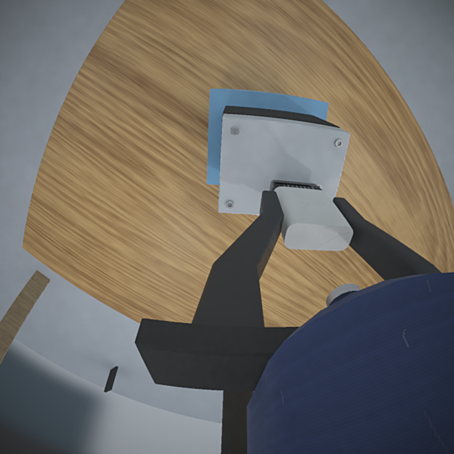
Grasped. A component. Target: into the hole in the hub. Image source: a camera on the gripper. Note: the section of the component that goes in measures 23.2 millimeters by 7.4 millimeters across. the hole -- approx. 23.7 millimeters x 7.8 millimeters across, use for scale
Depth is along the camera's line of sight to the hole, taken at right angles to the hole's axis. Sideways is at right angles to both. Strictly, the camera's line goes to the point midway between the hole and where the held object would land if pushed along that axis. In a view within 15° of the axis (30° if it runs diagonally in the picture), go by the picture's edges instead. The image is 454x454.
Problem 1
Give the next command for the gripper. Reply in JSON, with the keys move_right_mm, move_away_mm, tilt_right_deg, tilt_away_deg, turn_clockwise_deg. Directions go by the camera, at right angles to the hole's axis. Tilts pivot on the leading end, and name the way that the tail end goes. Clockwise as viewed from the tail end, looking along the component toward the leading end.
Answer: {"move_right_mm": 0.0, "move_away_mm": 0.0, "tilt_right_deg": 0, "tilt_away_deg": 0, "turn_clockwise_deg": 0}
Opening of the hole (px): [295, 191]
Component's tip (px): [296, 192]
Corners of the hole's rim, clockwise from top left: [272, 181], [320, 186], [316, 200], [270, 196]
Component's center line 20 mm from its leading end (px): [307, 213]
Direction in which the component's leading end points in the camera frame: [0.02, -0.54, 0.84]
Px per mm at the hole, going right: 2.1
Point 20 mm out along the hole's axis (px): [306, 211]
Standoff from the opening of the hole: 1.8 mm
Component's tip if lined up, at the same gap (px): [296, 192]
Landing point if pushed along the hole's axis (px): [295, 191]
